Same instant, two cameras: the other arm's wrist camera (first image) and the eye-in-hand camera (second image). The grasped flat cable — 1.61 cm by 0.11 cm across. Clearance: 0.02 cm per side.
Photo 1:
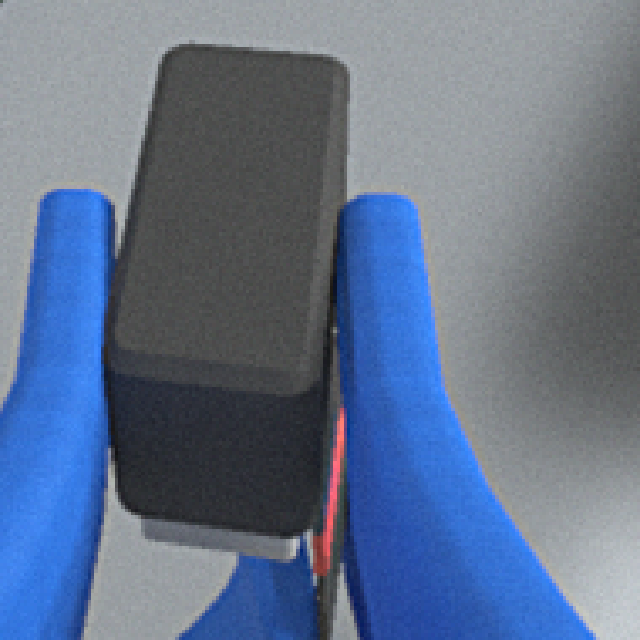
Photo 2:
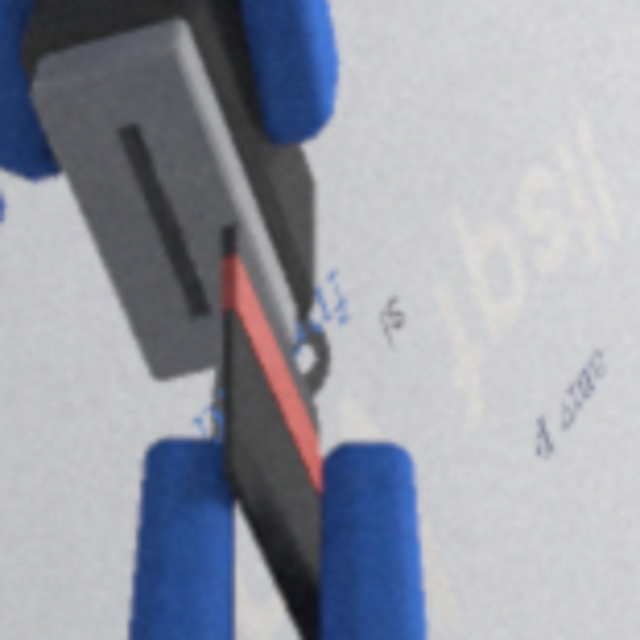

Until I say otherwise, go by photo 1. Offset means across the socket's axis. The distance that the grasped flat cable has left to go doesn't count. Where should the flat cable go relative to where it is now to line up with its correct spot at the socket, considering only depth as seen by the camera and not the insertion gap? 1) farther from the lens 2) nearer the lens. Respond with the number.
2

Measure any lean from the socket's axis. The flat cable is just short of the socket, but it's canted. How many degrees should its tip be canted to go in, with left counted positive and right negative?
-2°

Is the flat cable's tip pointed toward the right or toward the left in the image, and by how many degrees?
Toward the left, 2°

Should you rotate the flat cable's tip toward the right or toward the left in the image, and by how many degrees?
Toward the right, 2°

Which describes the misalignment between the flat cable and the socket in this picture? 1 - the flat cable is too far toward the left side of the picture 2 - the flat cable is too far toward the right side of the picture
2
